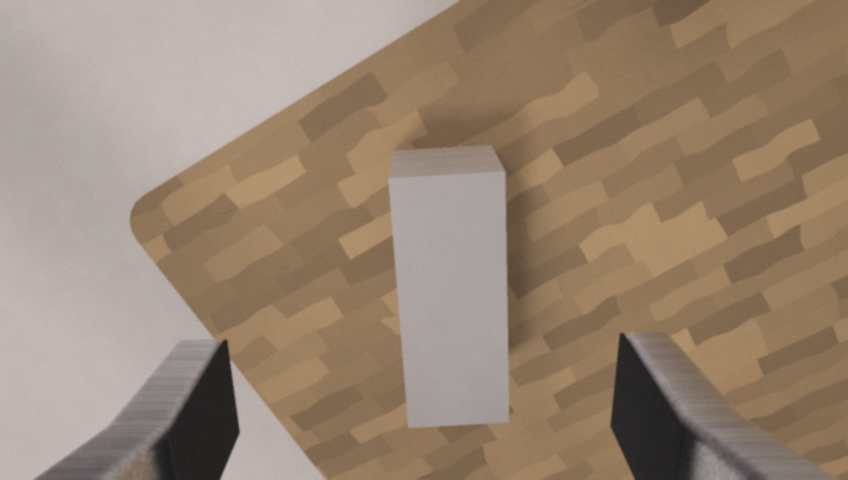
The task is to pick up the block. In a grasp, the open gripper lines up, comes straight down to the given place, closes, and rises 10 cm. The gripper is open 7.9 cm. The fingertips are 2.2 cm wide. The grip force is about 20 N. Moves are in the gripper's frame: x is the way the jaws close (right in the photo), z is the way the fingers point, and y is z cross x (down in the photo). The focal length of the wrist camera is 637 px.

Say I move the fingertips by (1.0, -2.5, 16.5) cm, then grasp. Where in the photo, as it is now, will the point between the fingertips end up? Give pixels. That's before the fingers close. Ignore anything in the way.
(442, 125)

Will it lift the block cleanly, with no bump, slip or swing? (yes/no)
no
